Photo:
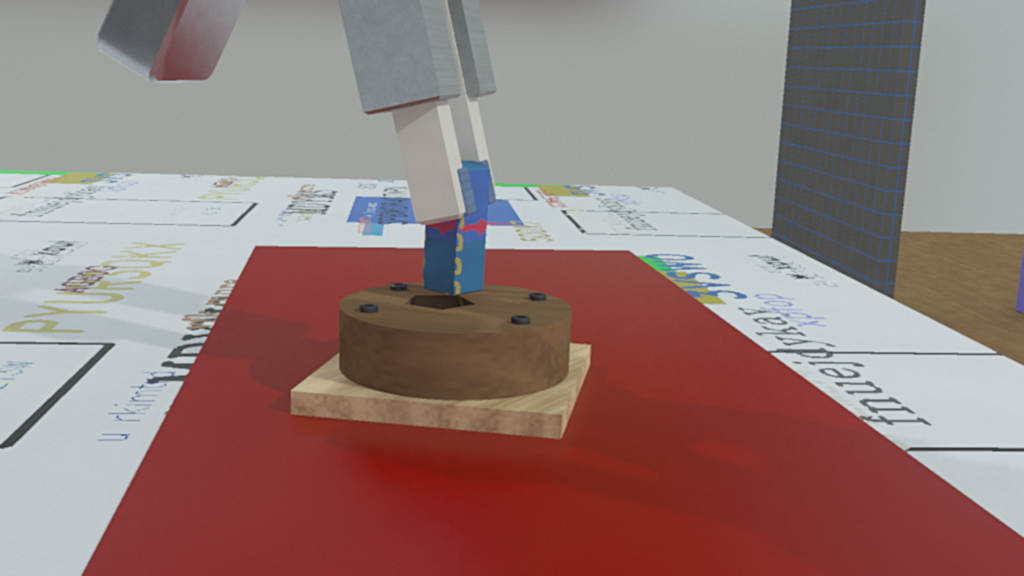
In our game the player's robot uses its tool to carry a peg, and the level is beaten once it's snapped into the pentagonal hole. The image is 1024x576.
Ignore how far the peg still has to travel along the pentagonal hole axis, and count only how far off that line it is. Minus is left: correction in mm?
-4.1 mm
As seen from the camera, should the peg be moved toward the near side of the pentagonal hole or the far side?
near
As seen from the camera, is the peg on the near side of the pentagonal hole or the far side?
far
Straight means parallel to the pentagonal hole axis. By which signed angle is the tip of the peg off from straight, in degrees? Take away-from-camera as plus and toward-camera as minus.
+4°
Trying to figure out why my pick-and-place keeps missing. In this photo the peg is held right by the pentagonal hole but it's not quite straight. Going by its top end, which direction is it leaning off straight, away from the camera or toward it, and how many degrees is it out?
Toward the camera, 4°
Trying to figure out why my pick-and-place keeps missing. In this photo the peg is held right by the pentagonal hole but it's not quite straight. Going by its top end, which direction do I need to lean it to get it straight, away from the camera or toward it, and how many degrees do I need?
Away from the camera, 4°
